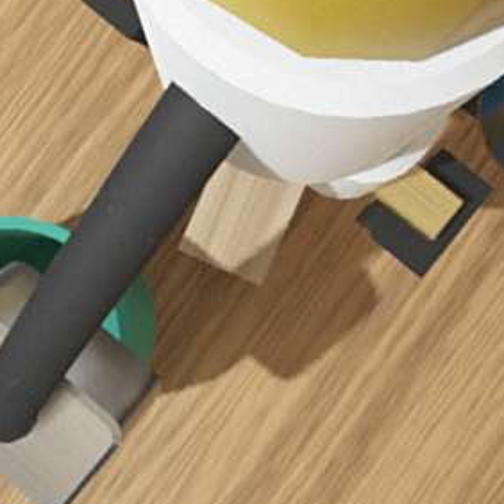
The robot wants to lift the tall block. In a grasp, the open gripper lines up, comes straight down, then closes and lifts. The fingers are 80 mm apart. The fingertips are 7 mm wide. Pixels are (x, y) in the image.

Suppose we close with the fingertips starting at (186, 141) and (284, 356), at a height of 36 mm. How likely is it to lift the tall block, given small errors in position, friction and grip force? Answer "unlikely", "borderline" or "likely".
borderline
